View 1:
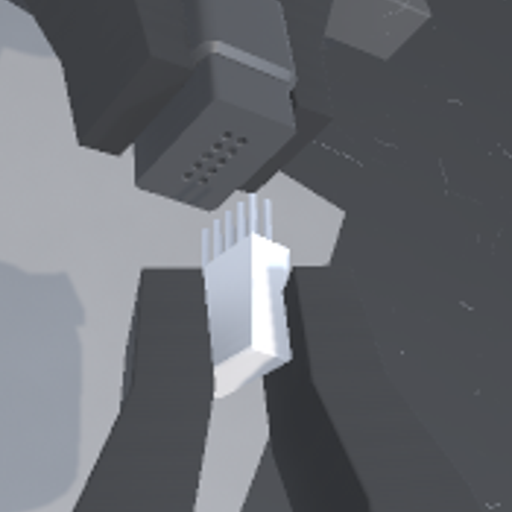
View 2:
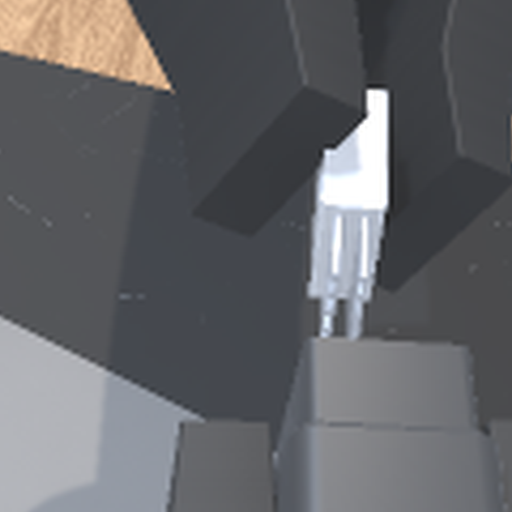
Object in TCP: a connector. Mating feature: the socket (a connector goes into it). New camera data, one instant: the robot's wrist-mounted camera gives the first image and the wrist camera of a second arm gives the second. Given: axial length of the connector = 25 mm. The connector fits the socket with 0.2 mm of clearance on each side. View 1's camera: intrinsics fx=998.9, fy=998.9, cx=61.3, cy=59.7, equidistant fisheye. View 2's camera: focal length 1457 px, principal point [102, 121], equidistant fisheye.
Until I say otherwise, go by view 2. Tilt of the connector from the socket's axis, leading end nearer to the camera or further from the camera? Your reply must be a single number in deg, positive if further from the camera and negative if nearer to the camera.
-3.2

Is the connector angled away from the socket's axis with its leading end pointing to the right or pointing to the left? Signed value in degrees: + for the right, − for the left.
-4.1

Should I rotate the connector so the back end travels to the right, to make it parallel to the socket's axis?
no

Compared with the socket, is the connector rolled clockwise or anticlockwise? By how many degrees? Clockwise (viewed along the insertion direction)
clockwise, 3.7°

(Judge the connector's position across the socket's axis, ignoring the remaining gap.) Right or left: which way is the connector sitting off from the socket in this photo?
left

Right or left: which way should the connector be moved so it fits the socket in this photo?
right

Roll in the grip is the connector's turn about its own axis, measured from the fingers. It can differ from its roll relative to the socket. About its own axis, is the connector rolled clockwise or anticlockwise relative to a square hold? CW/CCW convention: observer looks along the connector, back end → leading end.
clockwise
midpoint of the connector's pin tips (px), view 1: [235, 215]
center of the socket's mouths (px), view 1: [214, 159]
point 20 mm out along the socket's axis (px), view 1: [226, 277]
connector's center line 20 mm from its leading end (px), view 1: [236, 343]
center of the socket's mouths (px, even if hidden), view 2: [366, 412]
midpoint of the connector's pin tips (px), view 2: [343, 314]
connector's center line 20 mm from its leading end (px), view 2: [349, 166]
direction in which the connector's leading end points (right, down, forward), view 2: [-0.15, 0.67, -0.73]
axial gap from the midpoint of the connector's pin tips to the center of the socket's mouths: 10.1 mm
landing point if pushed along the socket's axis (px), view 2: [347, 405]
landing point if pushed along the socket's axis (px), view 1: [229, 159]
